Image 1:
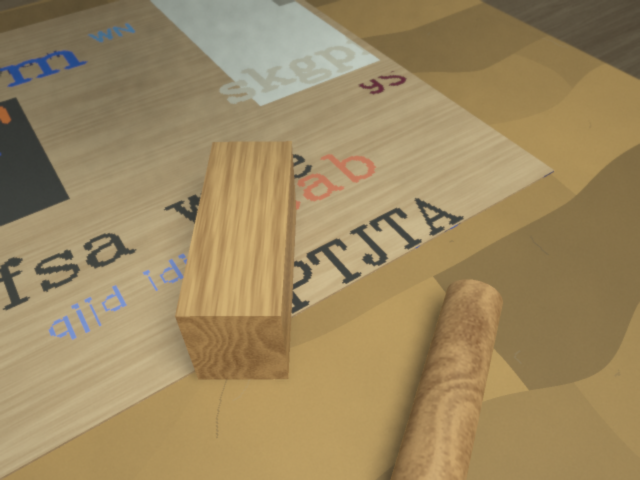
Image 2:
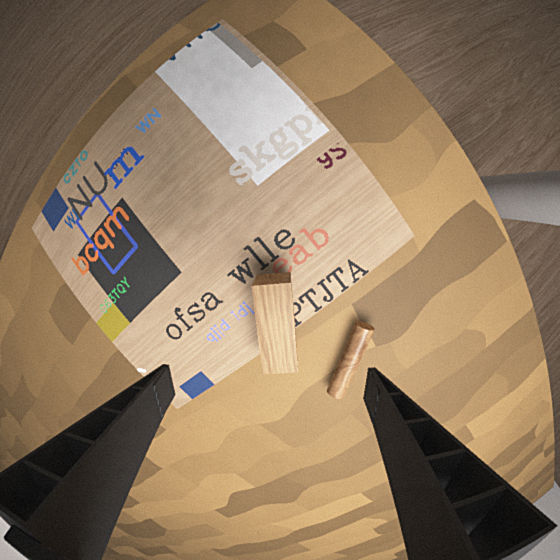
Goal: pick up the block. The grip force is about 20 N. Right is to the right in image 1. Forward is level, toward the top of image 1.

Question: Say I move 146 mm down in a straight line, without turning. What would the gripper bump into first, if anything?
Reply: The table
